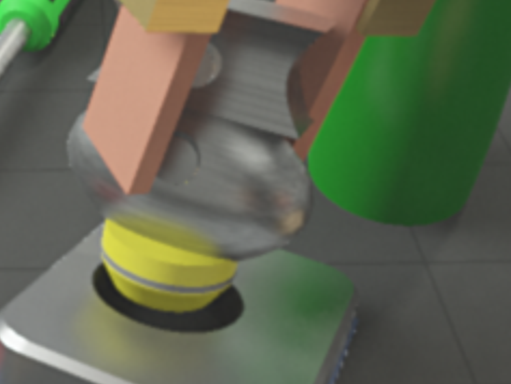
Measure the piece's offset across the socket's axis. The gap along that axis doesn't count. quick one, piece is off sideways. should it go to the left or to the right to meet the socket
to the right
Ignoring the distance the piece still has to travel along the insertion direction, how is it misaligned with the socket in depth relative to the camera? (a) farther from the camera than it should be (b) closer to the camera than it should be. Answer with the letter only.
a
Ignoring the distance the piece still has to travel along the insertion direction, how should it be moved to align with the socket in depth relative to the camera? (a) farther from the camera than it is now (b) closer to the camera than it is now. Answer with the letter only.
b
